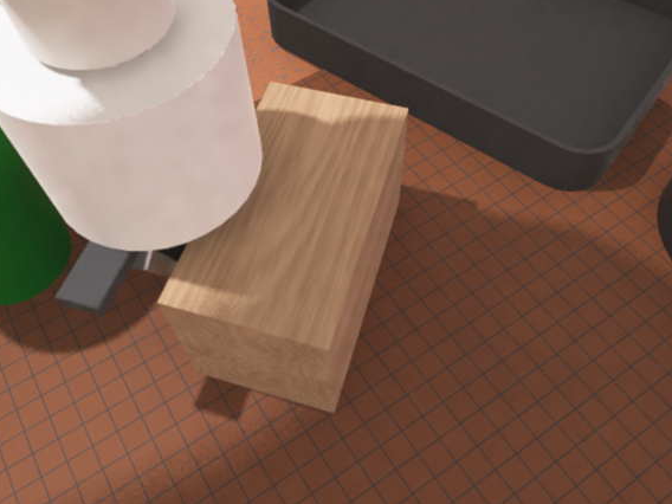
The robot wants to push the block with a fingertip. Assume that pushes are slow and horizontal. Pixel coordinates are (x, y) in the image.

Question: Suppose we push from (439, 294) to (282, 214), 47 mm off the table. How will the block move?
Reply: It slides along with almost no turn.
